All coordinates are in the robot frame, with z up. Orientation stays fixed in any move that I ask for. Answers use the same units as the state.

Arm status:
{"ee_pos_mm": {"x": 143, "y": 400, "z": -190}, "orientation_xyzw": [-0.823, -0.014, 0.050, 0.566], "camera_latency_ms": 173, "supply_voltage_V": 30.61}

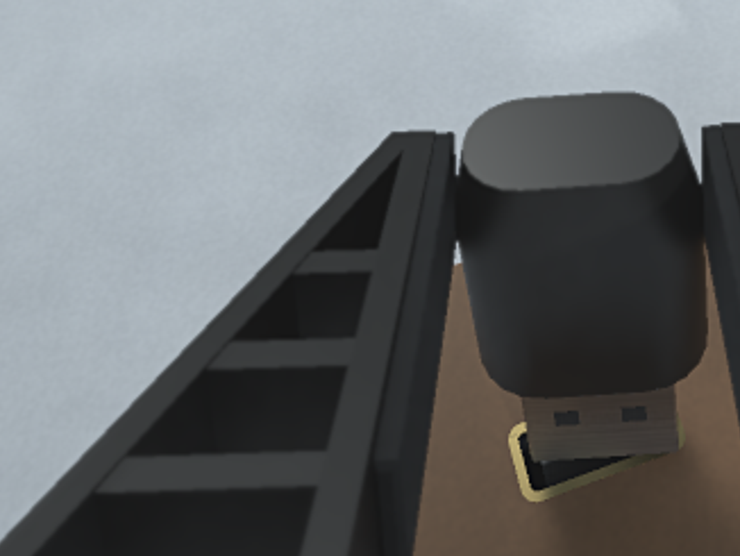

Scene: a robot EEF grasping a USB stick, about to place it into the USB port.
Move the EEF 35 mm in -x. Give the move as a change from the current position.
{"x": -35, "y": 0, "z": 0}
